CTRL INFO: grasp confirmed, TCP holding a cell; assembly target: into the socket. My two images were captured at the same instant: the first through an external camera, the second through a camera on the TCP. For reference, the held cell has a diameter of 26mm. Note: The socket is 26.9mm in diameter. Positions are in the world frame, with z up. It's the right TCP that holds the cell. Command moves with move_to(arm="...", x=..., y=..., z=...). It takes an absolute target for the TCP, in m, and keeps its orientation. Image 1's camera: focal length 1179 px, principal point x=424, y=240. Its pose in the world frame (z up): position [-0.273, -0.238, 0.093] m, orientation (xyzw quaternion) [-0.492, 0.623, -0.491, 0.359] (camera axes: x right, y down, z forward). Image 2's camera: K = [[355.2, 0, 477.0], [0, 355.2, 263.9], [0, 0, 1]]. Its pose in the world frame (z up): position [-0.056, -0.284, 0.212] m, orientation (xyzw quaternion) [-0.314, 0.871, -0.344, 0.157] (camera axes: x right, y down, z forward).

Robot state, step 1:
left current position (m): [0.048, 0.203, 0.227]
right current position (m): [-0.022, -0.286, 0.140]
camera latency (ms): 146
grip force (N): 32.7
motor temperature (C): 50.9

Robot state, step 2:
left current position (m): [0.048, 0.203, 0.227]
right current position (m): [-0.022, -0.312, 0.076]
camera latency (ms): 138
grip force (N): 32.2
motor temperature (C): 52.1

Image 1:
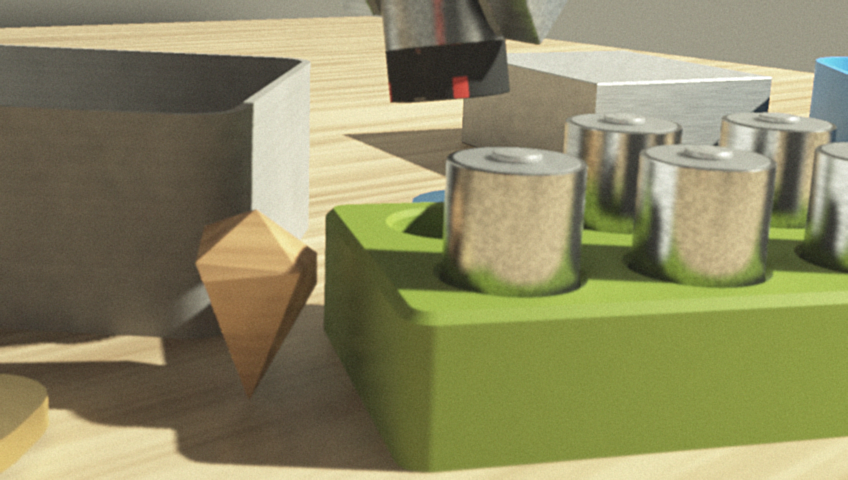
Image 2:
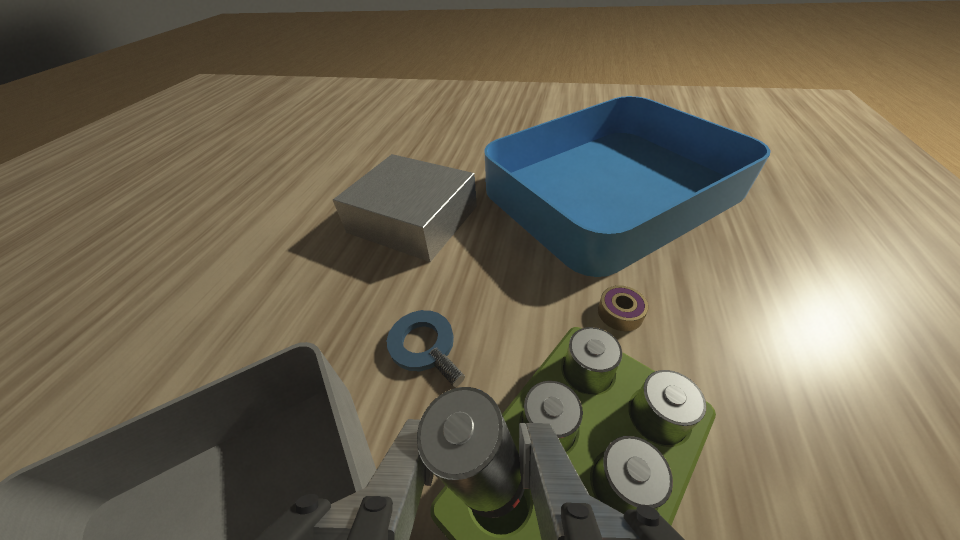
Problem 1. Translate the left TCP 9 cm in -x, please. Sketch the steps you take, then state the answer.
Now at [0.048, 0.203, 0.227]
Move by [-0.090, 0.000, 0.000]
x: 0.048 - 0.090 = -0.042
y: 0.203 + 0.000 = 0.203
z: 0.227 + 0.000 = 0.227
So: move_to(arm="left", x=-0.042, y=0.203, z=0.227)
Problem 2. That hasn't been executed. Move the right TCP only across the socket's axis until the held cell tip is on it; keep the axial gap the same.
move_to(arm="right", x=-0.024, y=-0.313, z=0.076)
